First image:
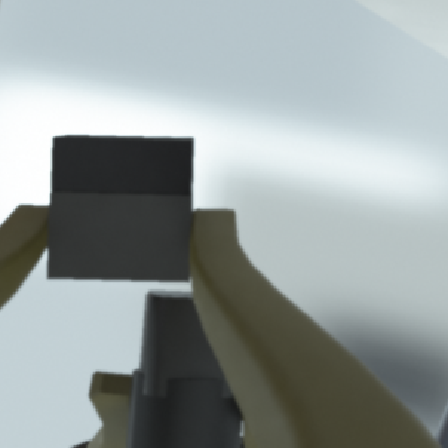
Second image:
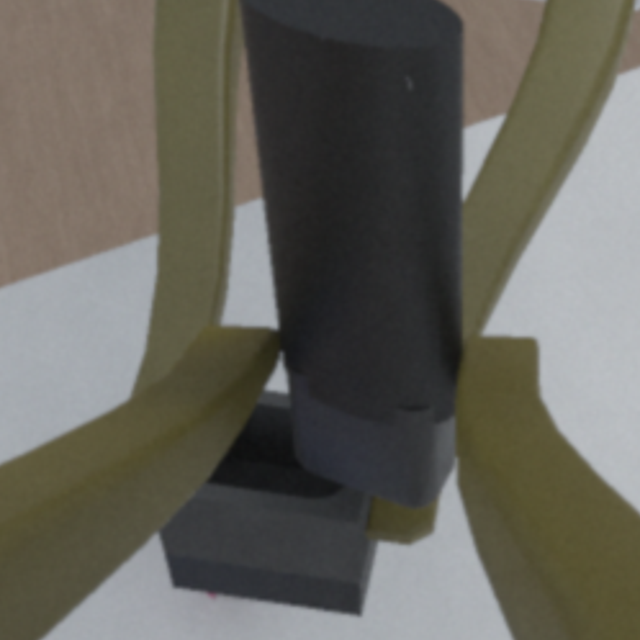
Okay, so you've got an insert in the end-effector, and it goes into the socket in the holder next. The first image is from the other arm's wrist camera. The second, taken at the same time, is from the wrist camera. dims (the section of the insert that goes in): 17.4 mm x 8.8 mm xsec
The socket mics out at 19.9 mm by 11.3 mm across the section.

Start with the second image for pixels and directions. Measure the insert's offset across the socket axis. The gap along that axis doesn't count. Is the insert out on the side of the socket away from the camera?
No
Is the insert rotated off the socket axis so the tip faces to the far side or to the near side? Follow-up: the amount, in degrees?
near side, 7 deg
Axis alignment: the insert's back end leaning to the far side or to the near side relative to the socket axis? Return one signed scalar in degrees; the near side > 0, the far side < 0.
-7
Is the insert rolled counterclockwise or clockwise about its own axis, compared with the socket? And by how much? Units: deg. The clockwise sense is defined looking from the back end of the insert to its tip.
clockwise, 15 deg
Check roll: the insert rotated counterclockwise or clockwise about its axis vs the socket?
clockwise
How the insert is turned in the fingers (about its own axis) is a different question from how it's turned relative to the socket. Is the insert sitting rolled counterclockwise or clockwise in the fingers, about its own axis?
clockwise
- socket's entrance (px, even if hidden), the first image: (123, 271)
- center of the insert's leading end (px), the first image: (195, 294)
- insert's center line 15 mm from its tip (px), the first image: (188, 381)
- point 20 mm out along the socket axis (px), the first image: (119, 385)
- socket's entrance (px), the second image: (269, 447)
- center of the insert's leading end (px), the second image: (375, 461)
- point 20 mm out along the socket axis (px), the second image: (256, 346)
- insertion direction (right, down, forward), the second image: [-0.07, 0.69, 0.72]
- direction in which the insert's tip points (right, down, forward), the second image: [-0.03, 0.77, 0.63]
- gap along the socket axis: 4 mm
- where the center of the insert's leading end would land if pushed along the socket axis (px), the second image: (376, 480)
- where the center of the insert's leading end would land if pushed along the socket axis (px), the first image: (196, 271)
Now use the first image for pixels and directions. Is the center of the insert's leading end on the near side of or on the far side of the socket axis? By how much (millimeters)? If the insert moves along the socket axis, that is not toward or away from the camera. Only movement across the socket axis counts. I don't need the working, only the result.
far side, 1 mm
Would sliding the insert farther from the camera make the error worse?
Yes
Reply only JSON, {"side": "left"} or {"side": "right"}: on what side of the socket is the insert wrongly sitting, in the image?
{"side": "right"}
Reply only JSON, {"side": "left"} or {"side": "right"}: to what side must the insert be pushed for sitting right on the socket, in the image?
{"side": "left"}
